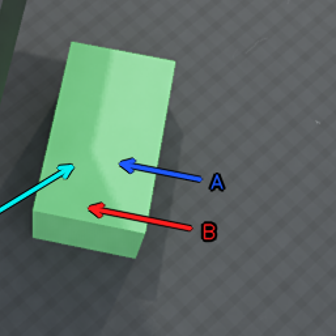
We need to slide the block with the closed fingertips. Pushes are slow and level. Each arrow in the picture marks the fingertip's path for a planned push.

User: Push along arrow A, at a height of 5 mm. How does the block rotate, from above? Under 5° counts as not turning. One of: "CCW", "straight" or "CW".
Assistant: straight
